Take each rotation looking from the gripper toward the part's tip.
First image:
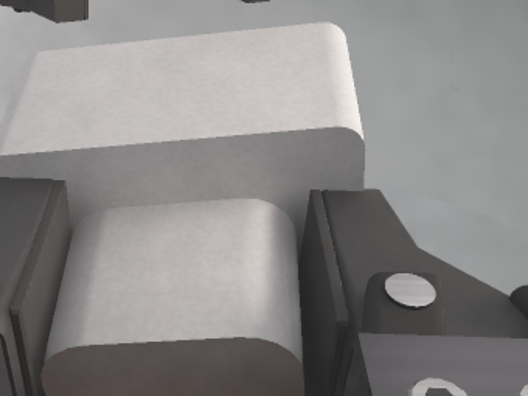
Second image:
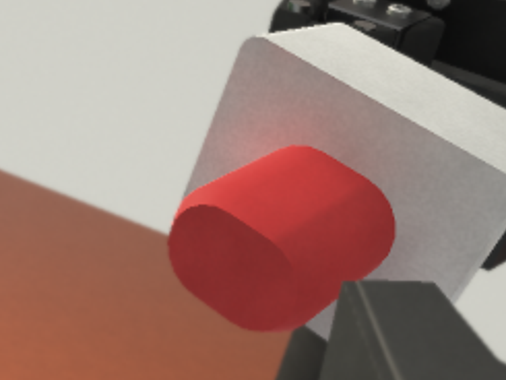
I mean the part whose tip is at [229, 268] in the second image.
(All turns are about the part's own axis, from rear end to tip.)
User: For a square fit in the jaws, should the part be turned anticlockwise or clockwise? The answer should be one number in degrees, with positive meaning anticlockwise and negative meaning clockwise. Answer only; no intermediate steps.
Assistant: -8

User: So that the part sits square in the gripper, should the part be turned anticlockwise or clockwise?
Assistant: Clockwise
